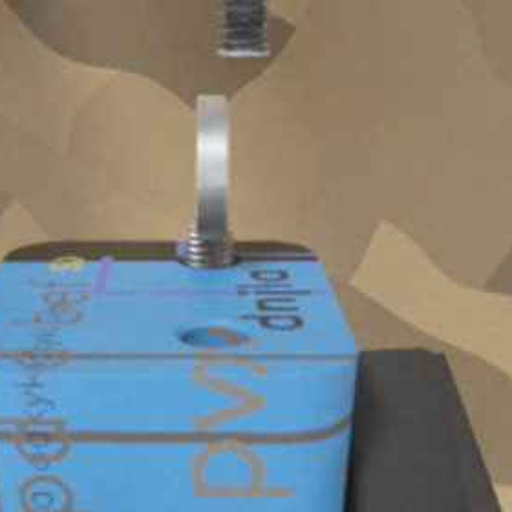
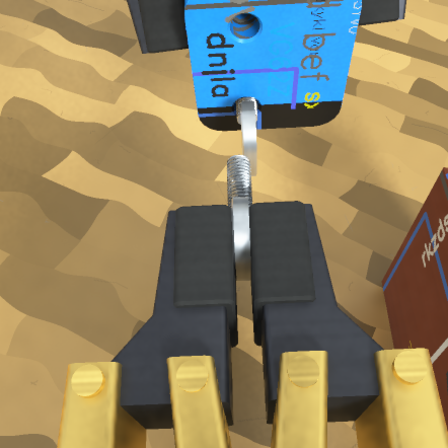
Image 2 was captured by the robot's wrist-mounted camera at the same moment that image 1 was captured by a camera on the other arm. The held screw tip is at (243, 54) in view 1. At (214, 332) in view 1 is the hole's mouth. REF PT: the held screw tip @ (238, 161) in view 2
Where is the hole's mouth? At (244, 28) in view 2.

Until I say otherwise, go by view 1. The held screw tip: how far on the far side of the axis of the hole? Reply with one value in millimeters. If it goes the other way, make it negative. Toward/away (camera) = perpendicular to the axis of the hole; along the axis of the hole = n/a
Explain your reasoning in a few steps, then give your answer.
View 1: tip at (243, 54), hole at (214, 332)
View 2: tip at (238, 161), hole at (244, 28)
Let g be the gap along the axis, d the offset away from view 1's camera, and s the offset to the right in view 1
s ≈ 1.8 mm
In view 1 it looks 25.1 mm out along the axis: 0.94 g + 0.35 d = 25.1
In view 2 it looks 25.1 mm out along the axis: 0.62 g + 0.78 d - 0.07 s = 25.1
Solving: g = 20.8 mm, d = 15.8 mm
=> 15.8
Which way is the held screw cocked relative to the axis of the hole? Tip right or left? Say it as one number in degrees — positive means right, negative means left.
0
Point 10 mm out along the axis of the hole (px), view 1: (217, 217)
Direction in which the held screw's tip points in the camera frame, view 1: [0.01, 0.90, 0.45]
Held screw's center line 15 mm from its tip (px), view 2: (240, 224)
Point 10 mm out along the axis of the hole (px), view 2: (247, 63)
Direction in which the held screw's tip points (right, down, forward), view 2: [-0.02, -0.88, 0.47]
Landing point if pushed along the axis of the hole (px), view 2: (235, 87)
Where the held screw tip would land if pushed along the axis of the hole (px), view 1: (235, 278)
